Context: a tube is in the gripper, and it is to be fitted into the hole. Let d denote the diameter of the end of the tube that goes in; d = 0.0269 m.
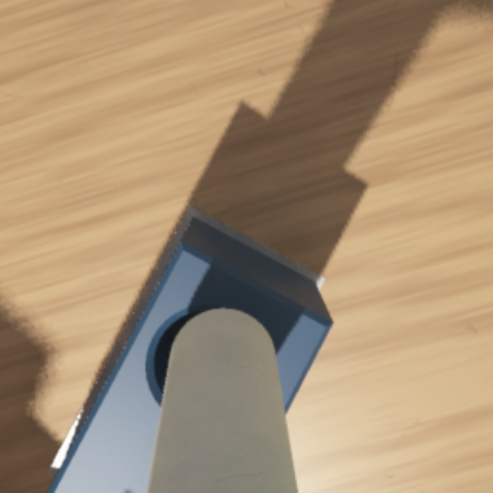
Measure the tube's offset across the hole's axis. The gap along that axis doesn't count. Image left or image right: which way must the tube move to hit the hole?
Image left

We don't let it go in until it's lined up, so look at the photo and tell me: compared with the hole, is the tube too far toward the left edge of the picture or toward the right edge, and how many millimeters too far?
Toward the right edge, 4.3 mm

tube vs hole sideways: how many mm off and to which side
4.3 mm, right

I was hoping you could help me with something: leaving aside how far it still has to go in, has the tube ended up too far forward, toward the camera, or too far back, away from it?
forward

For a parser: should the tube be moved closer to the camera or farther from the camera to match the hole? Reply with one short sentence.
It should be moved farther from the camera.

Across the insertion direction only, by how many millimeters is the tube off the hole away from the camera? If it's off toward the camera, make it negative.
-5.2 mm

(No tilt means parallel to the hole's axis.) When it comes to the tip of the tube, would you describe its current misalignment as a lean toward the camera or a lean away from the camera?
Toward

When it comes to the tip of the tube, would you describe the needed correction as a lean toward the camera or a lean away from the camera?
Away

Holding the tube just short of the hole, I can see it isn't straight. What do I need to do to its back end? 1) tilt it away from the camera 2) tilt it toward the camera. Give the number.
2

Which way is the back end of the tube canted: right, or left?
It's canted right.

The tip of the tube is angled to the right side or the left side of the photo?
It is angled to the left side.

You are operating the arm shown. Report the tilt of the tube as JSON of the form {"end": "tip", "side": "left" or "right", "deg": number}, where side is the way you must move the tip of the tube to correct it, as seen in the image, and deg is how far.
{"end": "tip", "side": "right", "deg": 1.7}
